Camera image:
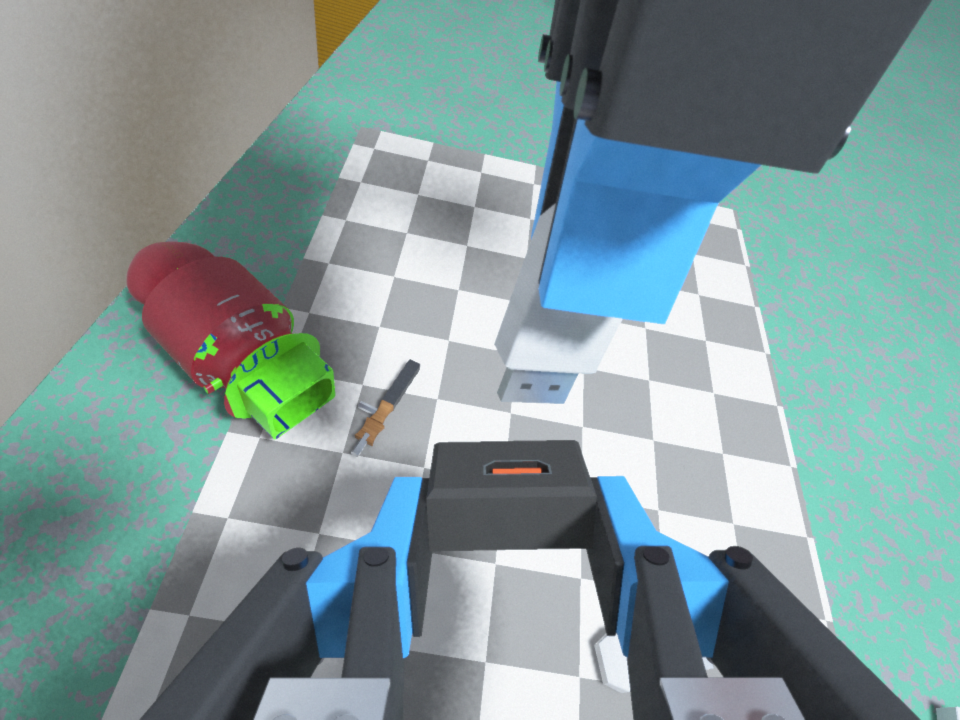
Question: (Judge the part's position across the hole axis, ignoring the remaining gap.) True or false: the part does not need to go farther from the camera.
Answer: False
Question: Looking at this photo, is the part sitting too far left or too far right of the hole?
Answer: It's sitting too far right.
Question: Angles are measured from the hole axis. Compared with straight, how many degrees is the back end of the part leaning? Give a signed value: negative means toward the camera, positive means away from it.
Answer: -10°
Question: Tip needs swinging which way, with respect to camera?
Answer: Toward the camera.
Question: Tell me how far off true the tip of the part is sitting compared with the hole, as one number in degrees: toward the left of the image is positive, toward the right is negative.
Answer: 18°
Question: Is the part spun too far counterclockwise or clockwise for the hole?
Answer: Counterclockwise
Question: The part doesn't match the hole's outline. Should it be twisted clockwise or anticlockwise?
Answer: clockwise
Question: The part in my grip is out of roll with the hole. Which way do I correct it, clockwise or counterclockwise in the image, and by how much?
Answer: Clockwise, by 18°.
